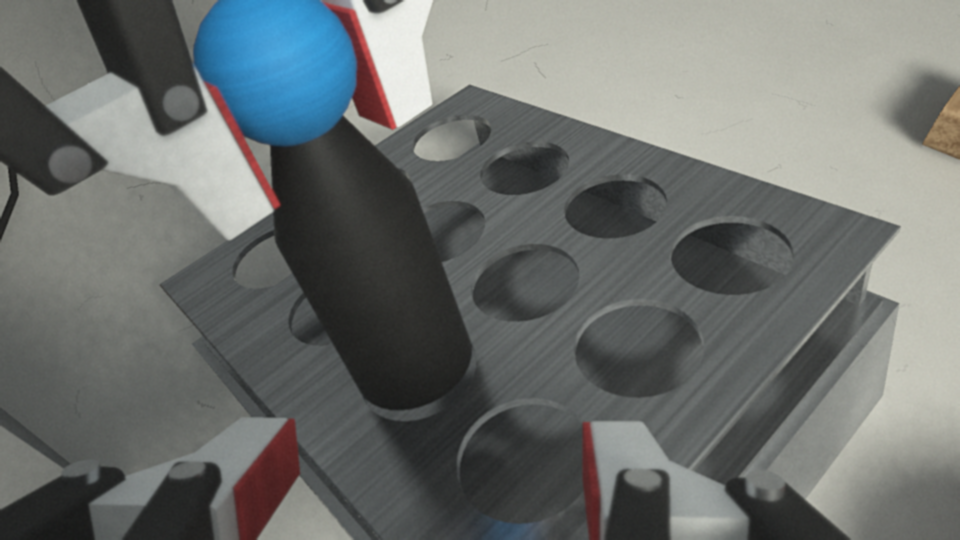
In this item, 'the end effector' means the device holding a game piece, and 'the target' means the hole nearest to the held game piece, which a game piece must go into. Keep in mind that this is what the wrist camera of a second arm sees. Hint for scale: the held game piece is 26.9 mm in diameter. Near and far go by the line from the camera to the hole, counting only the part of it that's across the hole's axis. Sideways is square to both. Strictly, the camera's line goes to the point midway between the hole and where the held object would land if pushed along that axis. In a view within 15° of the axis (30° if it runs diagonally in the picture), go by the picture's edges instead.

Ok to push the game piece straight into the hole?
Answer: Yes. It's lined up and straight, so push it straight in.

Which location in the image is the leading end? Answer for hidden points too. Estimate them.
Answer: [414, 361]

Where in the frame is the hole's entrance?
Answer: [418, 369]

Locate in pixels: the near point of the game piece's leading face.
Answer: [432, 401]

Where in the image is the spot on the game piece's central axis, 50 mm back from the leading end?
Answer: [329, 179]

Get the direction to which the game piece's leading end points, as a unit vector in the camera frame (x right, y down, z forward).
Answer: [0.23, 0.73, 0.64]

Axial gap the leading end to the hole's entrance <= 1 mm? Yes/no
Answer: no

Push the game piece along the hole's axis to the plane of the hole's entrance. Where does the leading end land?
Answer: [418, 369]

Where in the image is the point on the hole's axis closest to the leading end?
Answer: [414, 361]
